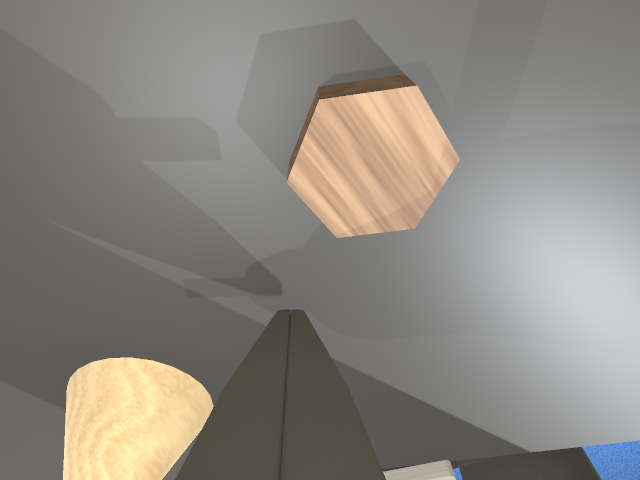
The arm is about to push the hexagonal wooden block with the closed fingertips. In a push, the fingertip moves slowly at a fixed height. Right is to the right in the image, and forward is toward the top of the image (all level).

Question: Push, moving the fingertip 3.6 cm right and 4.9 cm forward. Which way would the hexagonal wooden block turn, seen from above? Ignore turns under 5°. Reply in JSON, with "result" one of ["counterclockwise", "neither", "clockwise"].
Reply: {"result": "counterclockwise"}
